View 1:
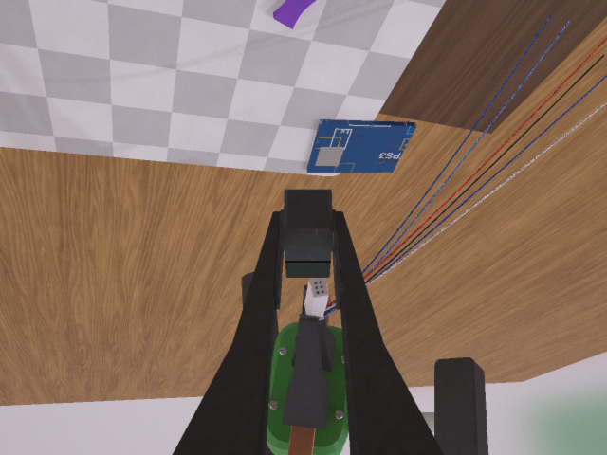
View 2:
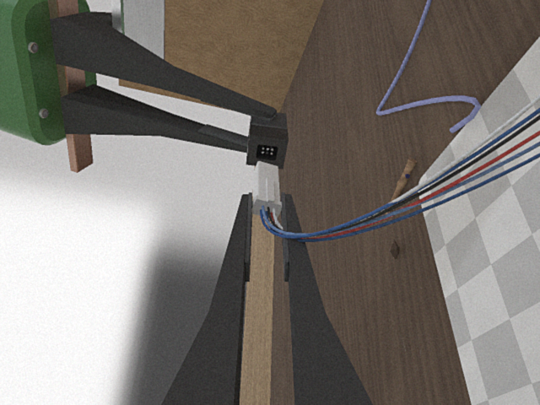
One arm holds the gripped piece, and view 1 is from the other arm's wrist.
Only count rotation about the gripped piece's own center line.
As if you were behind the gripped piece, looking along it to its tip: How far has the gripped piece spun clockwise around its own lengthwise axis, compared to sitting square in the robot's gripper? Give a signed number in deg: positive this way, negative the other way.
20

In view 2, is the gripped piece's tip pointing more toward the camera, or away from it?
away

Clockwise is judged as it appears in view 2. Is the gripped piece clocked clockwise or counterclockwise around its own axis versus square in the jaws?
clockwise
